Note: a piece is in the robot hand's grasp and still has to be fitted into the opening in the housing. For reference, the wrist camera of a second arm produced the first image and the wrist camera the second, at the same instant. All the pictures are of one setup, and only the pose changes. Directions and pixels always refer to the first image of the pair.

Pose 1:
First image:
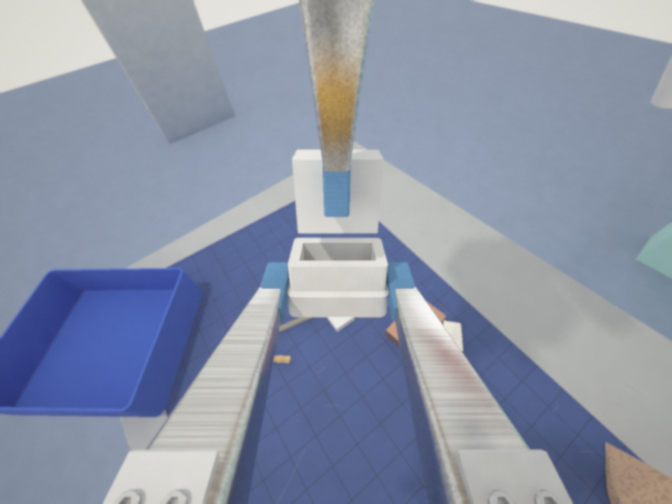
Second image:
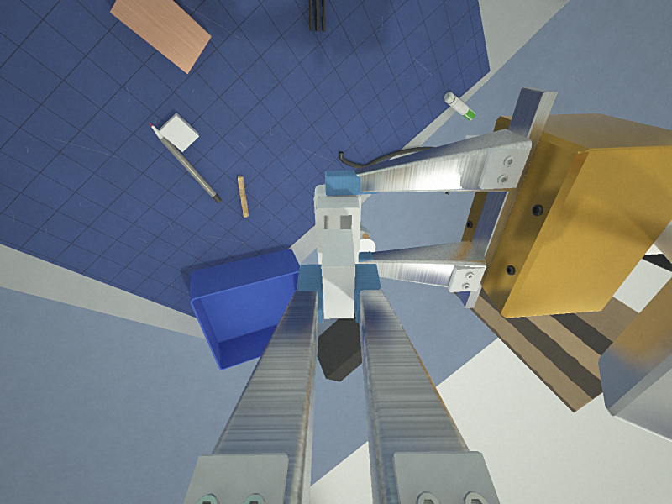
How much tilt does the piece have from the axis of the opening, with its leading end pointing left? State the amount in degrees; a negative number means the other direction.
0
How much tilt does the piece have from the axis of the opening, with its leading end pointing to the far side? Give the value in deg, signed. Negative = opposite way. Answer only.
0
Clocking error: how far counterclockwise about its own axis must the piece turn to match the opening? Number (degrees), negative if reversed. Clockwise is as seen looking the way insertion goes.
0
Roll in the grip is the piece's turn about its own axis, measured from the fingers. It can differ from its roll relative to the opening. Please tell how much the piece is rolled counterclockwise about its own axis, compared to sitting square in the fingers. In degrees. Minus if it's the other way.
0
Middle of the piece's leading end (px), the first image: (337, 225)
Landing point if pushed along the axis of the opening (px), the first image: (337, 251)
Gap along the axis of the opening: 11.0 mm

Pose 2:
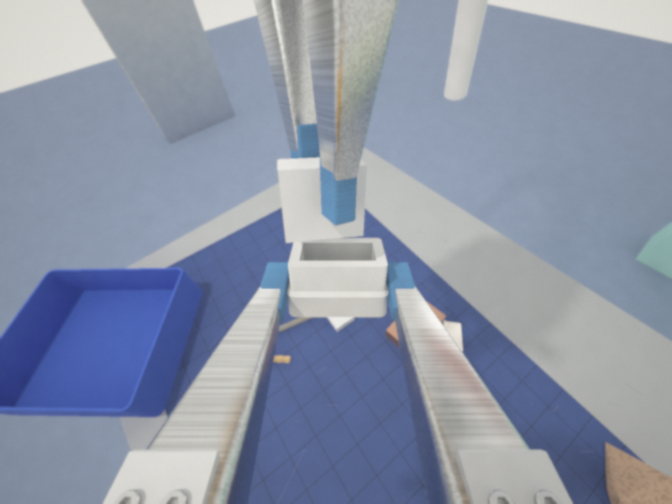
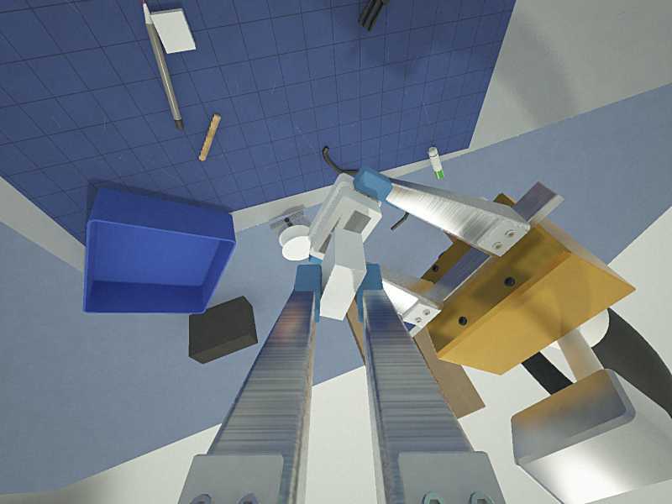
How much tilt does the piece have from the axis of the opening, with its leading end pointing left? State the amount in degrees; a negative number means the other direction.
0
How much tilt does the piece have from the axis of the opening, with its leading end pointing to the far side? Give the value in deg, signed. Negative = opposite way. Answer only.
0
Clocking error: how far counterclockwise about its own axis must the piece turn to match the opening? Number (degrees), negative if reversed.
-10
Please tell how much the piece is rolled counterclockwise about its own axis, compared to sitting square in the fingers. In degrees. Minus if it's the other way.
-19
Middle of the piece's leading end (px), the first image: (323, 231)
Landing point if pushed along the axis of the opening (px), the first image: (323, 251)
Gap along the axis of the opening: 8.5 mm

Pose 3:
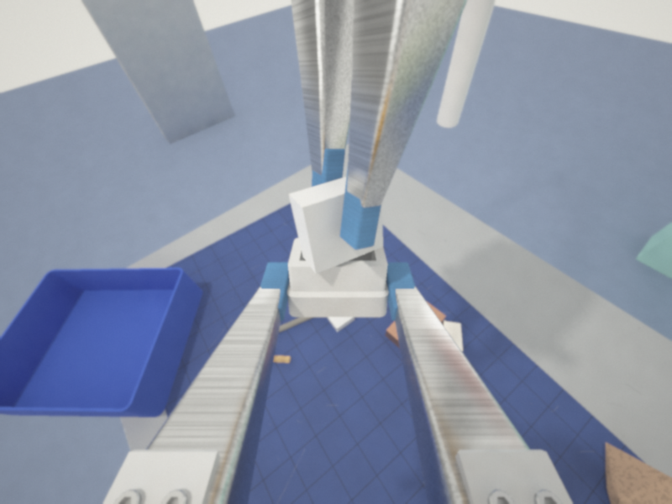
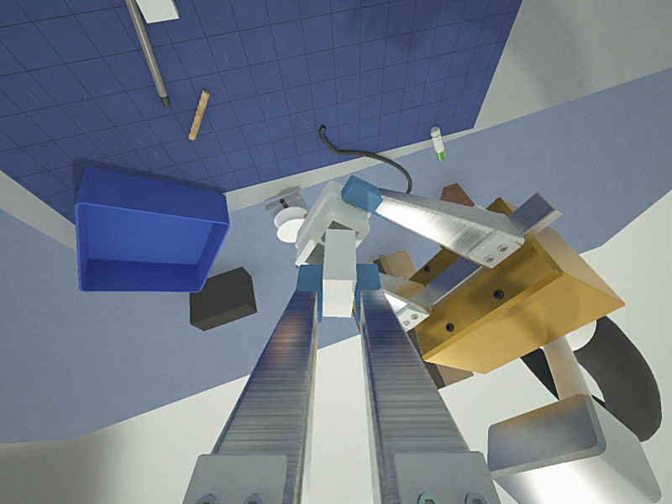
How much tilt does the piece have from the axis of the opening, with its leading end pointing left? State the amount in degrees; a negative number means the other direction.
-7
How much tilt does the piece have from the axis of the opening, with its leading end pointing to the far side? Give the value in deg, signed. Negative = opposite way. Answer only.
3
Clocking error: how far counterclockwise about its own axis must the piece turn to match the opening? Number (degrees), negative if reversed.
-27
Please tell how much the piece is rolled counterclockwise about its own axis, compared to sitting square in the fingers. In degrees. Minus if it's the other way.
-3
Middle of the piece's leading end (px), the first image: (343, 251)
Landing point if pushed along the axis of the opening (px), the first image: (343, 256)
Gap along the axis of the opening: 1.9 mm

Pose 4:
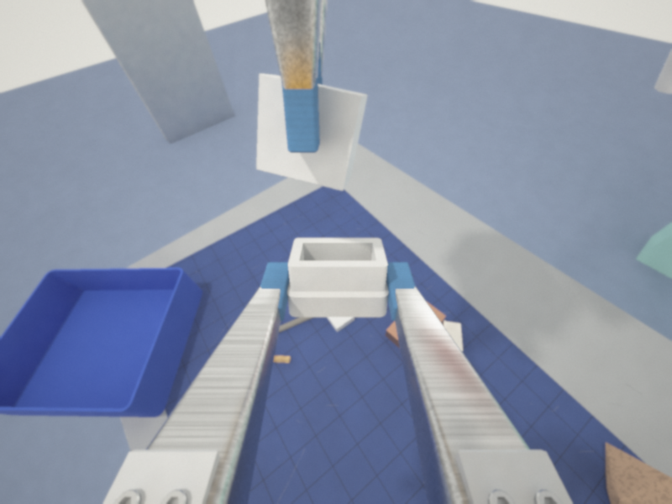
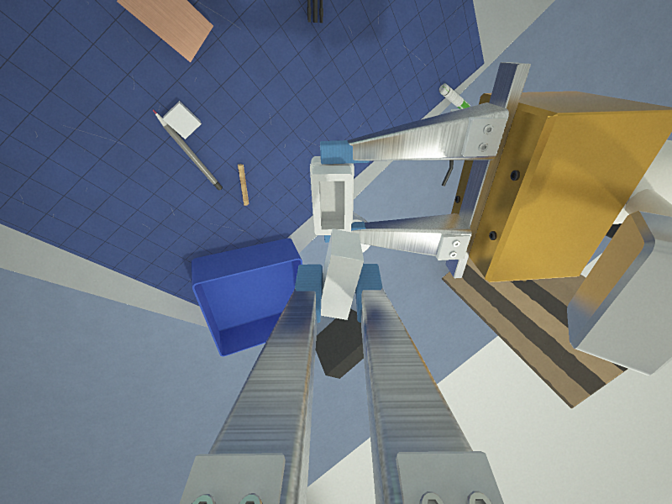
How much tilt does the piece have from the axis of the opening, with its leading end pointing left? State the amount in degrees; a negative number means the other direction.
10
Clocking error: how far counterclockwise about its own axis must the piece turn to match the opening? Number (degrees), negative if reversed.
13
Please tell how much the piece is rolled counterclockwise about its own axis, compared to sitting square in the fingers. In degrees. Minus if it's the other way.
-13
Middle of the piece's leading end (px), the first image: (305, 174)
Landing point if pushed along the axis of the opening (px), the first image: (310, 255)
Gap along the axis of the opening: 30.2 mm

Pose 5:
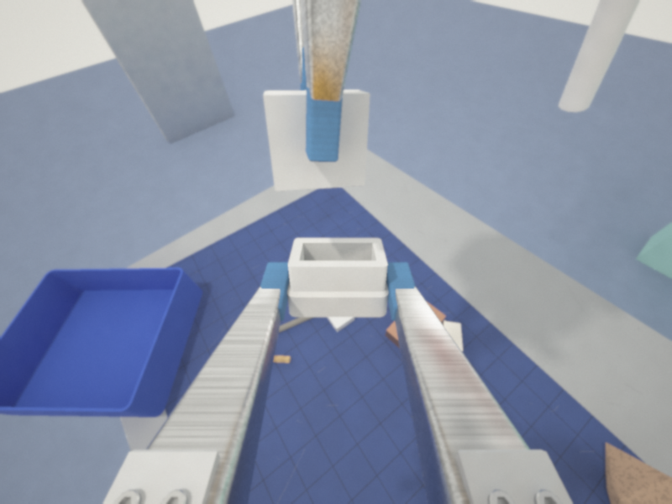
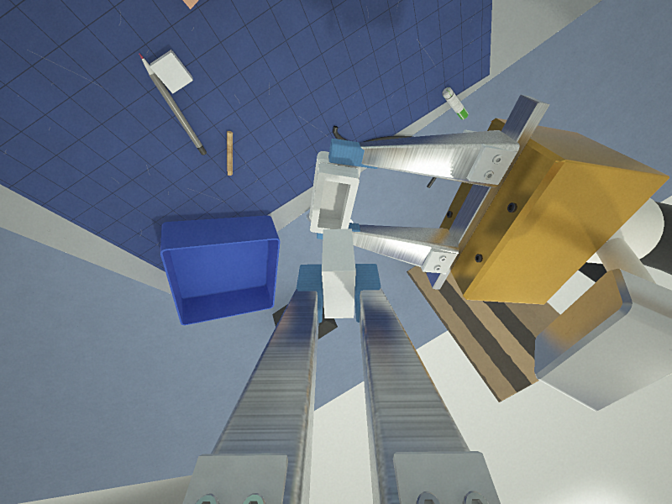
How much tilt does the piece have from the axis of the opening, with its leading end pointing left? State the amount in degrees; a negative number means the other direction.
0
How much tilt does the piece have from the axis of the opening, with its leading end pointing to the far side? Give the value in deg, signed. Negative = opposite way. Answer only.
1
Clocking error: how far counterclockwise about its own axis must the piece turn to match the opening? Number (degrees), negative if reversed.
-10
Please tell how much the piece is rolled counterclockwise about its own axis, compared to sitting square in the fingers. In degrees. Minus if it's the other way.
0
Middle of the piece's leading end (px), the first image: (318, 181)
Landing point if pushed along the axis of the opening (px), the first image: (321, 256)
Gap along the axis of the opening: 28.2 mm
